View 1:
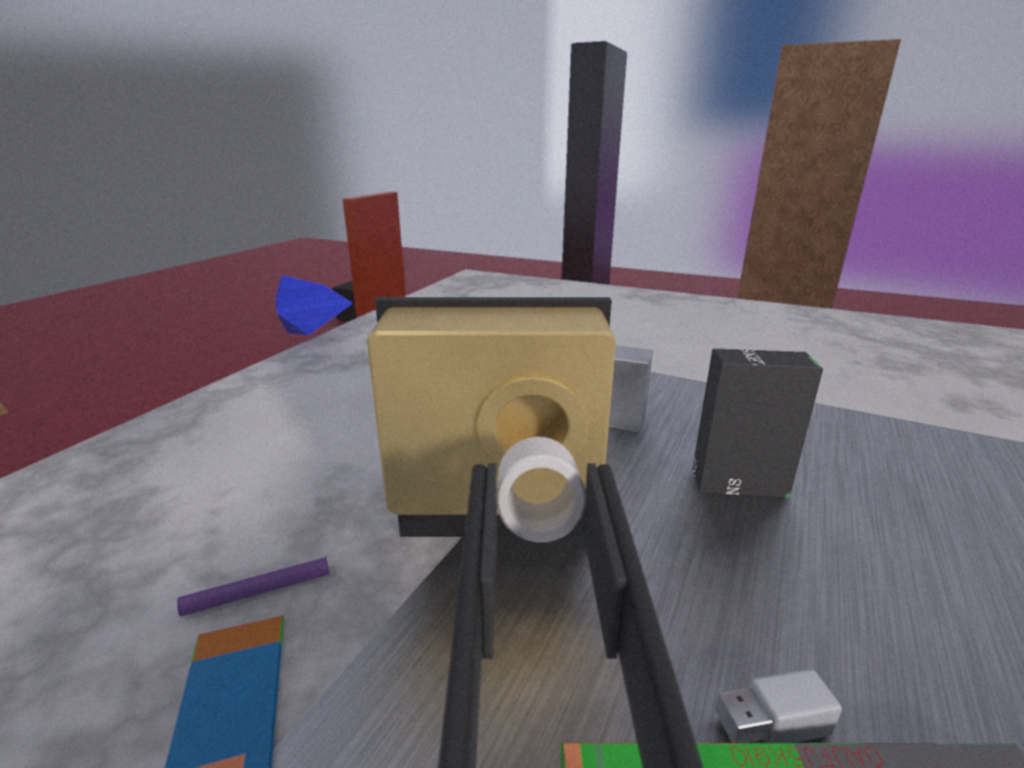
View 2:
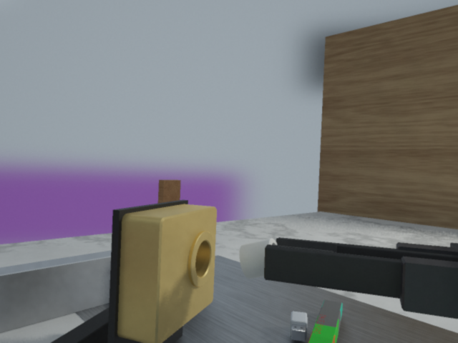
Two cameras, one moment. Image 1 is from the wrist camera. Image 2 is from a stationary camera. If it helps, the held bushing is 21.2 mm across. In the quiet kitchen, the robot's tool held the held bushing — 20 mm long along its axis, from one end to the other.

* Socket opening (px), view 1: [532, 428]
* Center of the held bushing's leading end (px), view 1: [537, 475]
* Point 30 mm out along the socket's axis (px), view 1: [536, 484]
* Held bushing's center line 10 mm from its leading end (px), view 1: [539, 487]
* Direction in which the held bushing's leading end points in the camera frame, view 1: [0.01, -0.11, 0.99]
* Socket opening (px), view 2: [203, 258]
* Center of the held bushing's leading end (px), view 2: [246, 261]
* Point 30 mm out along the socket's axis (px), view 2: [247, 265]
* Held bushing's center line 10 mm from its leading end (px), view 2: [261, 258]
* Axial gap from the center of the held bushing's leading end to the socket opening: 29 mm
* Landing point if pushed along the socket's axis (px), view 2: [204, 255]
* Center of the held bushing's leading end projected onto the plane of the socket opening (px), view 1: [533, 423]

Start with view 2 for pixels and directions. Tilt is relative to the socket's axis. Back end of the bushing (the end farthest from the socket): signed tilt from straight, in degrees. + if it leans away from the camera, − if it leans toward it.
-5°

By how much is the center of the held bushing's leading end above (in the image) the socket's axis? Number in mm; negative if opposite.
+2
